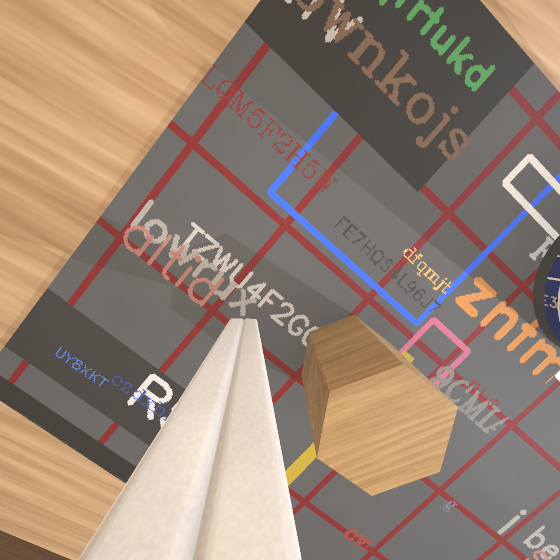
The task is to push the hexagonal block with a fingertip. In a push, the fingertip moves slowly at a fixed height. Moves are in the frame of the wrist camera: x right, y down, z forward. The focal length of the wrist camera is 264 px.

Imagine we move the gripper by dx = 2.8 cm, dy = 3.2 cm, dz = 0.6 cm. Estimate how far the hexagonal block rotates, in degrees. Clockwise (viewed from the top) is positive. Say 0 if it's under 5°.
-35

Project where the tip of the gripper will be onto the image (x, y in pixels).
[323, 416]
